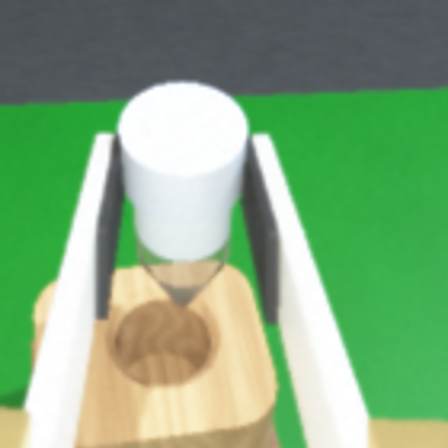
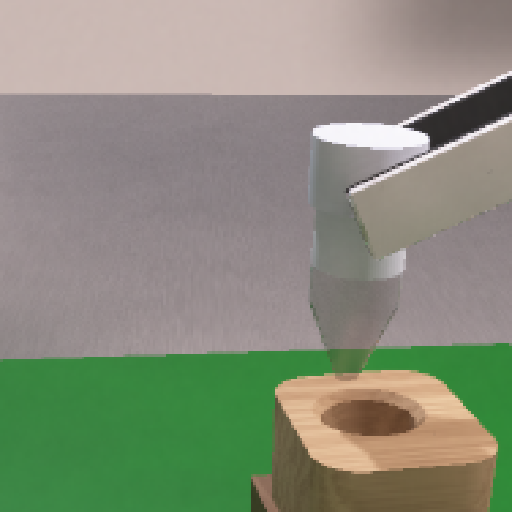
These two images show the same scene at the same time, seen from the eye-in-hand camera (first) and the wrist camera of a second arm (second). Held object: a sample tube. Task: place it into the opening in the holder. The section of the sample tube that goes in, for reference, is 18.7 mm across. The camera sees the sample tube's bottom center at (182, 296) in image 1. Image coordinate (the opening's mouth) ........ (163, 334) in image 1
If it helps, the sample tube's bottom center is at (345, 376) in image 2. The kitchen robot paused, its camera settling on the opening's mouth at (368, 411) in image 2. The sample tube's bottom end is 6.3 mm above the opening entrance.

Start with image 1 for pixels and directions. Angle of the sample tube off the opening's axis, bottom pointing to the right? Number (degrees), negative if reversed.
+1

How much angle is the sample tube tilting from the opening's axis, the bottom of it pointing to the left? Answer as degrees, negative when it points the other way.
-1

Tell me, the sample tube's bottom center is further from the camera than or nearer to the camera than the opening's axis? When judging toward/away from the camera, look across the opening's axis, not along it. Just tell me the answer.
Further

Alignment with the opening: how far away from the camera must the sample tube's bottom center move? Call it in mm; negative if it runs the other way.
-4.9

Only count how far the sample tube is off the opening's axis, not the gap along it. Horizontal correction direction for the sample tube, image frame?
left

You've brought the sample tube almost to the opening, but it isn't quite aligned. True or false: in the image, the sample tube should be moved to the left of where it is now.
True

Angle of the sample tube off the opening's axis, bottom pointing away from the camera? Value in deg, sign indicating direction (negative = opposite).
+2

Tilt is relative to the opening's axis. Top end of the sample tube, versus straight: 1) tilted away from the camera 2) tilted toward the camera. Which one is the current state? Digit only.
2
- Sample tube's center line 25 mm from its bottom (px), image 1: (182, 219)
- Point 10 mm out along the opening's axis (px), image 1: (163, 305)
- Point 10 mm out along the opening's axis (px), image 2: (372, 367)
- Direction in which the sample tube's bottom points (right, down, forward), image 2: [-0.04, 0.86, 0.50]
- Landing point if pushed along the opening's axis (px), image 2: (344, 403)
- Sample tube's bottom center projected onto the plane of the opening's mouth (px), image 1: (182, 315)
